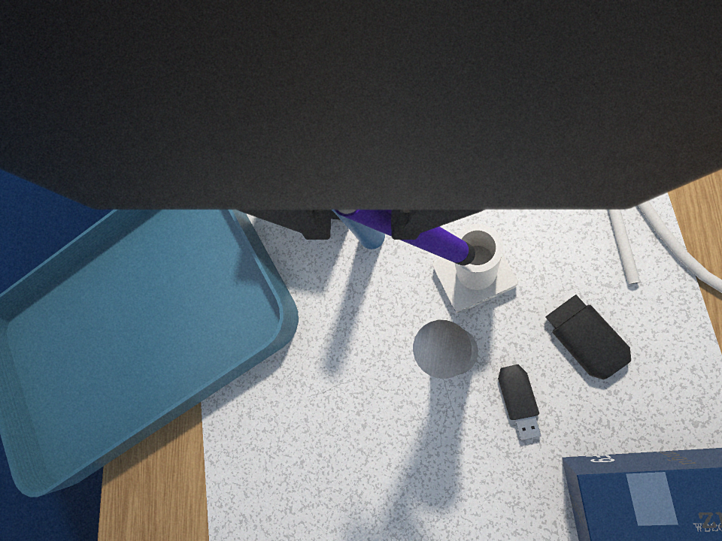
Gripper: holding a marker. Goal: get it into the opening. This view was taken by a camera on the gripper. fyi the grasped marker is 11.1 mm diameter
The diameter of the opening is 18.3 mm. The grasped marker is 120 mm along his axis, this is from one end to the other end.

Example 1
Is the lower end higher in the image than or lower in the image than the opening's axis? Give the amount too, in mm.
5.6 mm lower
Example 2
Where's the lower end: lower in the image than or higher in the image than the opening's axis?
lower
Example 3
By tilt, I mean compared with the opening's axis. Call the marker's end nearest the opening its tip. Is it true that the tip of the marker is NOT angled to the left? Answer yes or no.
yes
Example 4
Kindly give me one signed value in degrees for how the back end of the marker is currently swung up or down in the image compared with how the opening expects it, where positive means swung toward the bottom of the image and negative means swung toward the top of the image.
+3°
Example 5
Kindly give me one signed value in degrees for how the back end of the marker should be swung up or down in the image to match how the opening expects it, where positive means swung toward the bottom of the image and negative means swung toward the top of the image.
-3°
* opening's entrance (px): [477, 247]
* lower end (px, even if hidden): [464, 254]
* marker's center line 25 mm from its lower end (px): [447, 246]
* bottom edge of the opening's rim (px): [478, 265]
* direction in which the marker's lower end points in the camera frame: [0.50, 0.12, 0.86]
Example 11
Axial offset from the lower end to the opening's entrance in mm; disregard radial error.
Hard to tell from nearly end-on: roughly 5 to 28 mm. A look from the side would help.
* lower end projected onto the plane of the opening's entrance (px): [464, 259]
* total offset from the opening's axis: 8.4 mm
